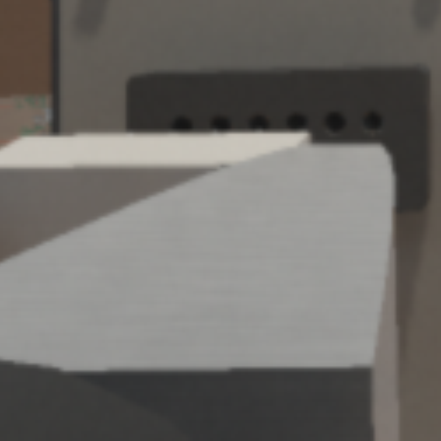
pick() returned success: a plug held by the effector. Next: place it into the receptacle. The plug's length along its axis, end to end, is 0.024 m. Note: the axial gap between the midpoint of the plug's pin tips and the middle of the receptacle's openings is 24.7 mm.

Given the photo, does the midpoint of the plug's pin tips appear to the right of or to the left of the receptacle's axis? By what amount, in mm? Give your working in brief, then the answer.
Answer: Leading end at (195, 161), receptacle at (277, 143)
Gap along the axis ≈ 24.7 mm
Pushed straight in, it lands at (236, 140)
Its miss has a component of 41.7 px left
Scale that way ≈ 7.54 px/mm
Offset = 41.7 / 7.54 = 5.5 mm
Answer: left, 5.5 mm

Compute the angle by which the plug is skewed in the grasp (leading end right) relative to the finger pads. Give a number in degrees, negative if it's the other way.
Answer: 0

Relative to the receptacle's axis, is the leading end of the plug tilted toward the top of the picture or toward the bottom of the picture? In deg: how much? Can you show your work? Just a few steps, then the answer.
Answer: Leading end at (195, 161)
10 mm back along its center line: (169, 183)
If it were straight, that would be at (175, 172)
The difference has a component of 11.0 px toward the bottom of the picture
At about 9.0 px/mm, that's 11.0 / 9.0 = 1.2 mm
Its rear end leans asin(1.2 / 10) = 7° that way, so its leading end points toward the top of the picture
Answer: up, 7°

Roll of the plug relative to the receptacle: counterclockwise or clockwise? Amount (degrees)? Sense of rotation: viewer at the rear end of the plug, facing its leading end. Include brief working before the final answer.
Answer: Across its leading end, its midline runs from (194, 132) to (196, 191)
Matched to the receptacle, that would run from (194, 132) to (196, 191)
So it's rolled about 0°
Answer: 0°
